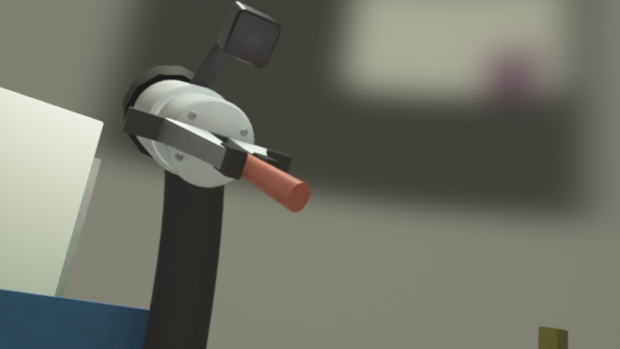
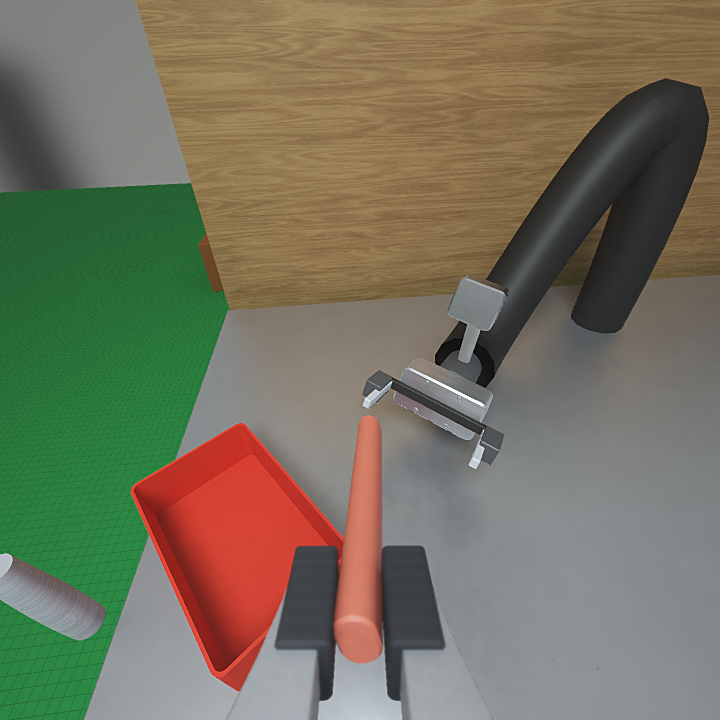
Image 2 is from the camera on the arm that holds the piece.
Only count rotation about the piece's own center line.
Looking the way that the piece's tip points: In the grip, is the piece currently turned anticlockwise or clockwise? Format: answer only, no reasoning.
Anticlockwise
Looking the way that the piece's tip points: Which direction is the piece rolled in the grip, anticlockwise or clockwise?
Anticlockwise
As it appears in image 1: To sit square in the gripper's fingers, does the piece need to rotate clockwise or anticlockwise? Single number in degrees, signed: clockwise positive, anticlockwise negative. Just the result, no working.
-15
